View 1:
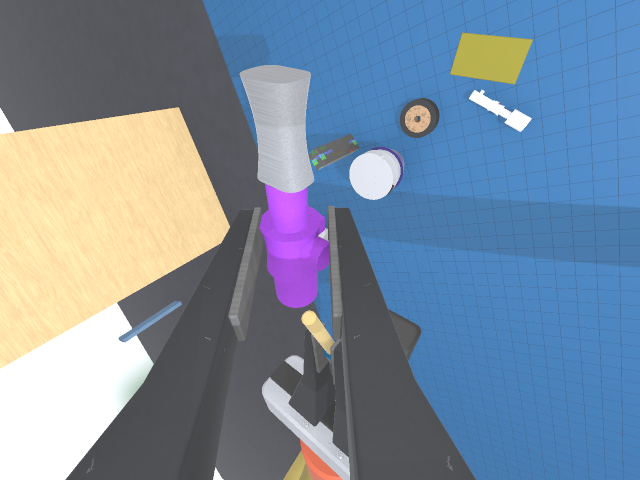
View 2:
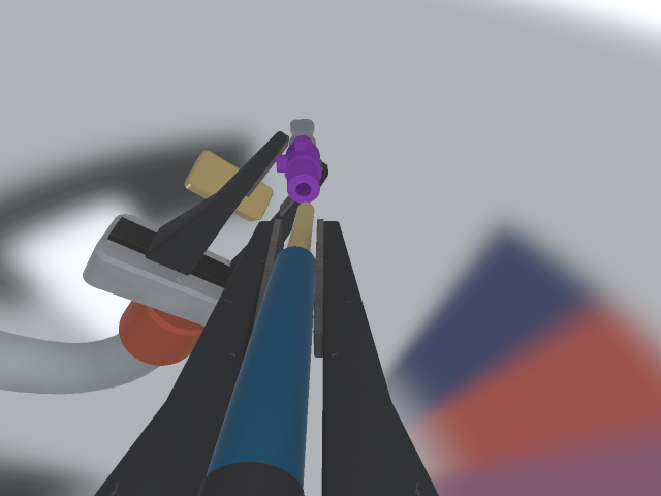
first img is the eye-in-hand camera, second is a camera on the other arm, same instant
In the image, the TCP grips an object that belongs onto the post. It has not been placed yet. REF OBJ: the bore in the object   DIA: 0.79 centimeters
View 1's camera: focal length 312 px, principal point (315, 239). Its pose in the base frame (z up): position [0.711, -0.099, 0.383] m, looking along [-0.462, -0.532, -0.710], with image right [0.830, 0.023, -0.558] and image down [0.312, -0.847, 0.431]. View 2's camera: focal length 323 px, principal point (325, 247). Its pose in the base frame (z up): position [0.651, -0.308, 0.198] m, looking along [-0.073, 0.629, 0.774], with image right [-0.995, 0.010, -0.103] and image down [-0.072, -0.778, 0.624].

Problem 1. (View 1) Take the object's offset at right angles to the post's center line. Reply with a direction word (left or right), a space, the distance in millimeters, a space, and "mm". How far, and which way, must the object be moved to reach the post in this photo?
left 3 mm

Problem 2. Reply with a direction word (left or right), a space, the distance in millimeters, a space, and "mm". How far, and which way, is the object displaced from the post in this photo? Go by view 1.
right 3 mm

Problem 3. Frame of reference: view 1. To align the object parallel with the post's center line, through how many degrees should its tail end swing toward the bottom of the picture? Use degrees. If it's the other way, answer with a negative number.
12

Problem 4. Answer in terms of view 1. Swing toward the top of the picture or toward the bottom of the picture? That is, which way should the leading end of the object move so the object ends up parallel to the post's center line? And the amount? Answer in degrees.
Up, 12 degrees

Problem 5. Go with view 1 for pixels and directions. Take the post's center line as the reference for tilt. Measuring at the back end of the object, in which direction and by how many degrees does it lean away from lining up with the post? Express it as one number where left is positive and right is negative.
-13°

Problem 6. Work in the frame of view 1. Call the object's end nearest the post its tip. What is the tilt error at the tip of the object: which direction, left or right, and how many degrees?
Left, 13°
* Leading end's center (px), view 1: (297, 291)
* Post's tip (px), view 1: (308, 316)
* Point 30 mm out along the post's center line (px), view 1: (286, 288)
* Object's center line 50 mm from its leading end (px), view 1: (286, 184)
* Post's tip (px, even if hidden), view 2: (306, 209)
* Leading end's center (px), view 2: (303, 189)
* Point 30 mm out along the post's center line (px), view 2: (309, 191)
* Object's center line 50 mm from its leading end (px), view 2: (302, 146)
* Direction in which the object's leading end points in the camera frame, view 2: [0.06, 0.66, -0.75]
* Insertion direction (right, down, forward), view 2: [0.00, 0.41, -0.91]
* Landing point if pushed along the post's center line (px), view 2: (299, 205)
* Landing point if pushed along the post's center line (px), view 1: (314, 316)

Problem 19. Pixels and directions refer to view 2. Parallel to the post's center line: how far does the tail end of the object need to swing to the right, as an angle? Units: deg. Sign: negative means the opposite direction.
8

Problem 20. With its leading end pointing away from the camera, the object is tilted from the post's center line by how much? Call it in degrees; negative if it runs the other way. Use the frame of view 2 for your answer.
16
